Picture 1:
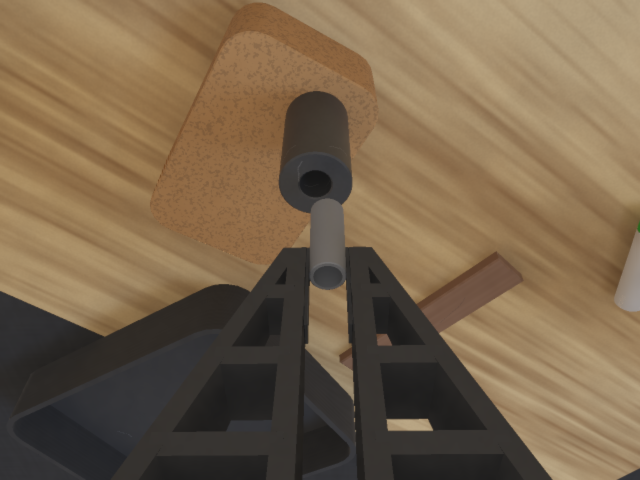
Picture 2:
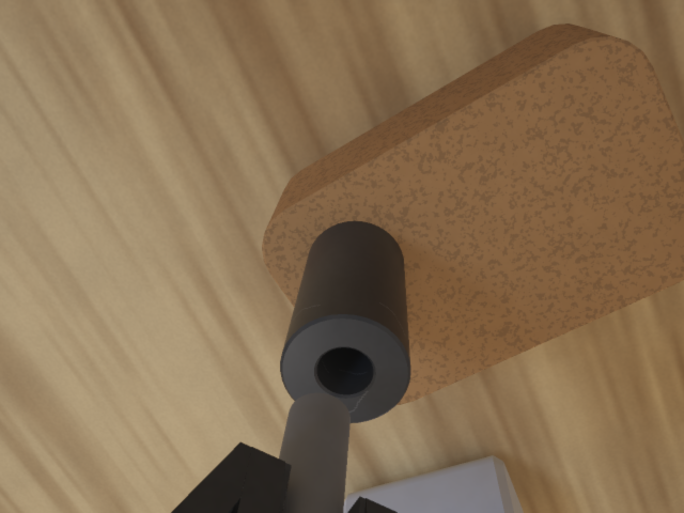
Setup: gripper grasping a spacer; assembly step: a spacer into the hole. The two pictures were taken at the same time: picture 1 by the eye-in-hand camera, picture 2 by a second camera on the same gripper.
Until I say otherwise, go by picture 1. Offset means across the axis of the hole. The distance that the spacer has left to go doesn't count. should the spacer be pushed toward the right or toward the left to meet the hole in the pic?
toward the left
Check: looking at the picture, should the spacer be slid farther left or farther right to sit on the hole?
Farther left
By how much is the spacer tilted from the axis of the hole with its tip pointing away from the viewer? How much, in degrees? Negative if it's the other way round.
0.0
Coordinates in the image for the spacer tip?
(327, 212)
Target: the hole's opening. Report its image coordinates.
(315, 184)
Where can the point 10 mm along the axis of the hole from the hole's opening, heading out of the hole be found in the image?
(315, 210)
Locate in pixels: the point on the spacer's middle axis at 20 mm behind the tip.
(327, 274)
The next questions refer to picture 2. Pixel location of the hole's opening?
(344, 373)
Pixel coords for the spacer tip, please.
(319, 418)
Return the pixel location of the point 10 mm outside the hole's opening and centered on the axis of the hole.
(339, 424)
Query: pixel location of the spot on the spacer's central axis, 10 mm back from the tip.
(309, 484)
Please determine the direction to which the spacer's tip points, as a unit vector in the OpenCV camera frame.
[0.06, -0.41, 0.91]
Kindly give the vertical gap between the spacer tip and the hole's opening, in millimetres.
11 mm
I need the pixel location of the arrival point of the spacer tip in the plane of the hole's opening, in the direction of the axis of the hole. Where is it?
(327, 364)
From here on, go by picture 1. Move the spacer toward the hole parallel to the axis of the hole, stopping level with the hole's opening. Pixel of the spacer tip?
(326, 184)
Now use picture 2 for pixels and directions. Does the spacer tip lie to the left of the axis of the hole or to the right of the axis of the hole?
left
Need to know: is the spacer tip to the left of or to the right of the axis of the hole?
left
